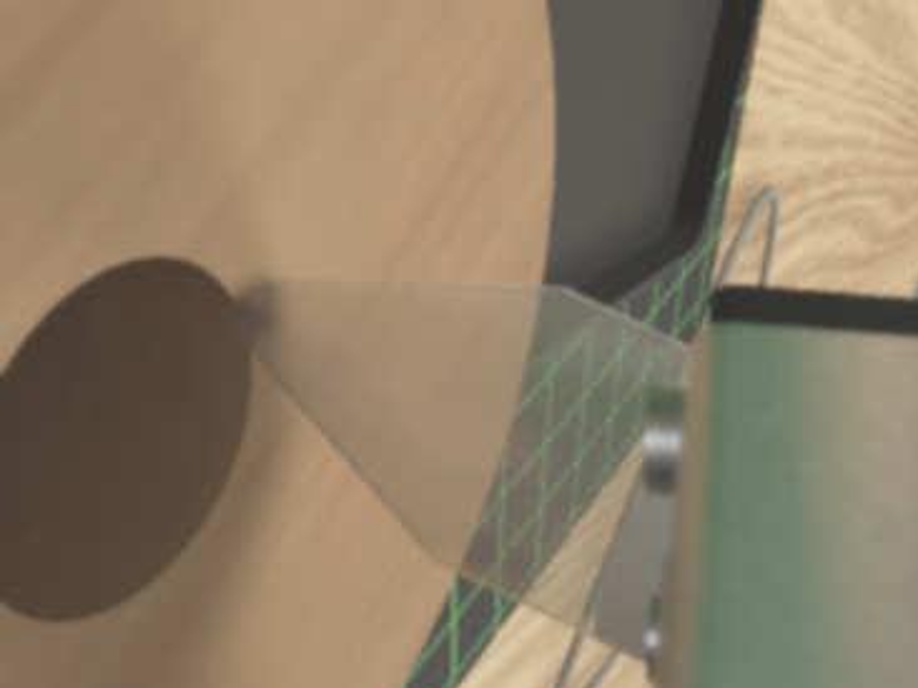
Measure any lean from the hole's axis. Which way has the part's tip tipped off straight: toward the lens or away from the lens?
Toward the lens, by 3°.
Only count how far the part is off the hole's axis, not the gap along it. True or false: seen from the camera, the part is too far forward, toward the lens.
False
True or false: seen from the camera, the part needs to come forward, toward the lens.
True
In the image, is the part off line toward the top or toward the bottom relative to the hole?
Toward the top
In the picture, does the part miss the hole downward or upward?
It misses upward in the picture.
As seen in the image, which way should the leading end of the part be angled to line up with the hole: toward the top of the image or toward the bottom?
bottom
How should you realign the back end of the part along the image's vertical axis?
Tilt it up
